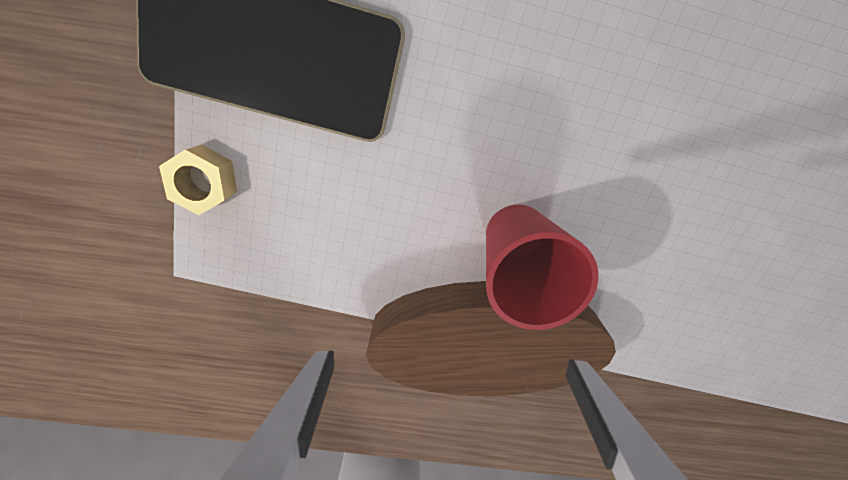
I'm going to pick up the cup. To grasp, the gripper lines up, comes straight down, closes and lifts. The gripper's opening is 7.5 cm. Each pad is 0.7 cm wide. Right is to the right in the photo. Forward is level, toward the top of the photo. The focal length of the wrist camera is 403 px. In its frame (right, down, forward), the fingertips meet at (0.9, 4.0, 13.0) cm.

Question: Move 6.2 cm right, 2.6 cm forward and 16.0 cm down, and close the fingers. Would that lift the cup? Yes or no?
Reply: No

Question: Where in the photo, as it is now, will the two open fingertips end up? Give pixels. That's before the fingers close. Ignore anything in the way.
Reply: (477, 166) and (591, 170)

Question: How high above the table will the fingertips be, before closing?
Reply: 1.4 cm

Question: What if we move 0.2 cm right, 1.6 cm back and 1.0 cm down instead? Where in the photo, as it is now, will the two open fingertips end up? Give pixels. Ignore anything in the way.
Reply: (350, 375) and (557, 383)

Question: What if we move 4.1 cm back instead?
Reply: (344, 448) and (551, 455)
